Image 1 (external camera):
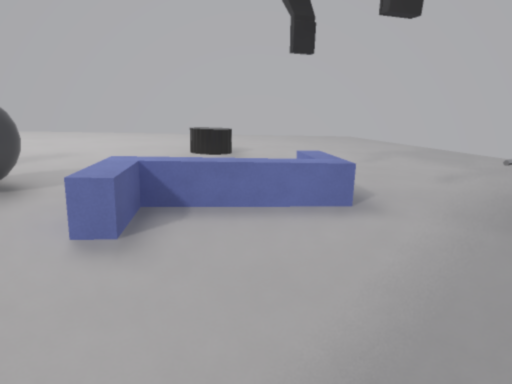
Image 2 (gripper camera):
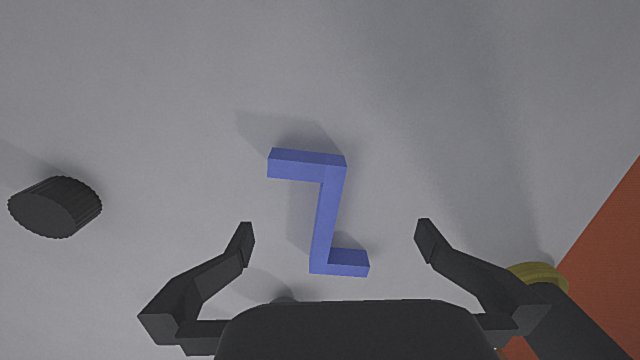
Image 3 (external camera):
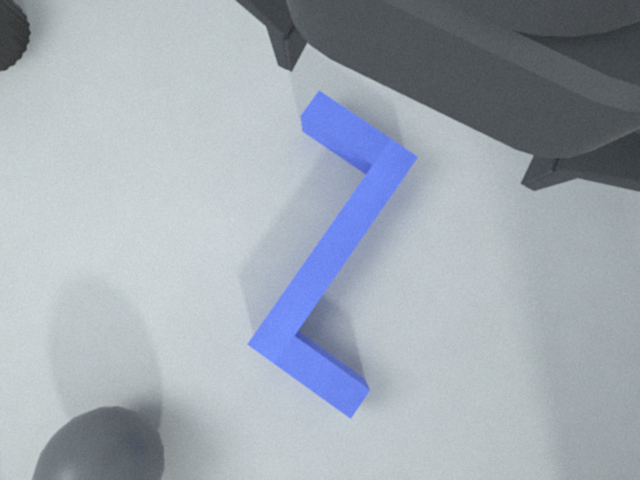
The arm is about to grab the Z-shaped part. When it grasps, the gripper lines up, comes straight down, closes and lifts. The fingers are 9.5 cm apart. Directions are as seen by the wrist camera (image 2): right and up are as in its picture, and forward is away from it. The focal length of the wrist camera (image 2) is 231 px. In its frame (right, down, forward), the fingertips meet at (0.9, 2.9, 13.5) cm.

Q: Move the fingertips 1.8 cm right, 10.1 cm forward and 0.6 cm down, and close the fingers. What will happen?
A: It's held firmly, and lifts cleanly.
